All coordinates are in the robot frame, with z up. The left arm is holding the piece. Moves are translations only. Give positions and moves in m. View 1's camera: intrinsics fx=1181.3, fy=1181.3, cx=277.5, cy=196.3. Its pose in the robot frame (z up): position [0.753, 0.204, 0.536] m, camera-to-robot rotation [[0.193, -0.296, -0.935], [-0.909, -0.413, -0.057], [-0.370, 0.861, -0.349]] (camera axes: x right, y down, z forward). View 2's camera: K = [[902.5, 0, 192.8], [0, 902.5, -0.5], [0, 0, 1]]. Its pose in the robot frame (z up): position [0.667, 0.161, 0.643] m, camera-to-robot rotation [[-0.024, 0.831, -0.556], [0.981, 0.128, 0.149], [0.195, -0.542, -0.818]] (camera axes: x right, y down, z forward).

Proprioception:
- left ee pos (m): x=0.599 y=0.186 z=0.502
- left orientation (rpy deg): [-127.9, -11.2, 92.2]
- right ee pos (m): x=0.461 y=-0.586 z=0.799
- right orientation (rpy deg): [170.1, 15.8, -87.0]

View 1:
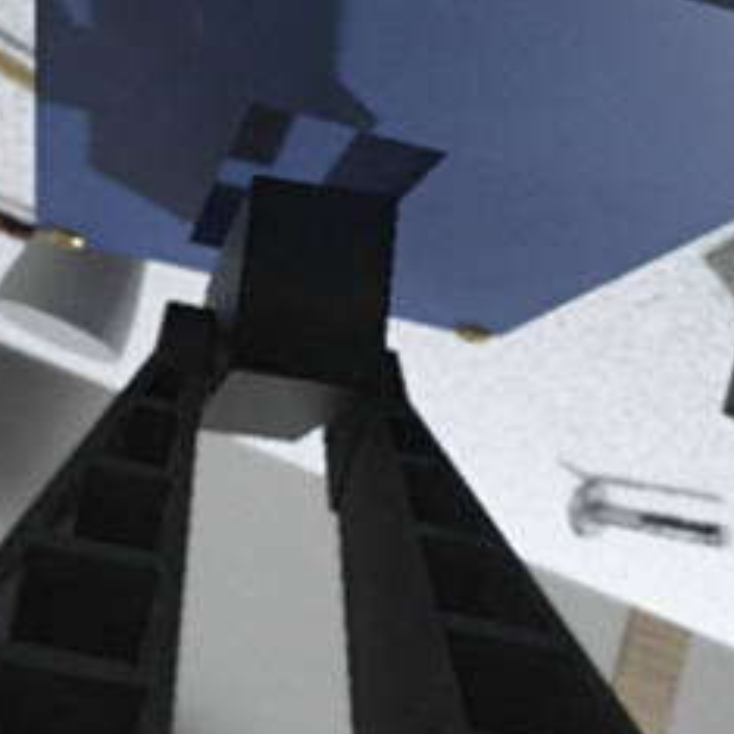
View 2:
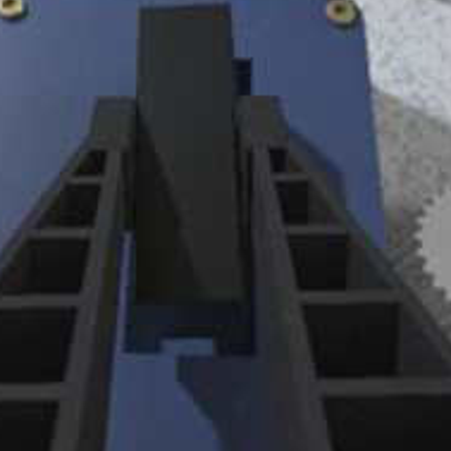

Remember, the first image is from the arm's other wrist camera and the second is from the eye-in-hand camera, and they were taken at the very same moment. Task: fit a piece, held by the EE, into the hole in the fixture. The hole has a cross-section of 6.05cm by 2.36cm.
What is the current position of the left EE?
x=0.599 y=0.186 z=0.502

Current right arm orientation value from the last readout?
[170.1, 15.8, -87.0]
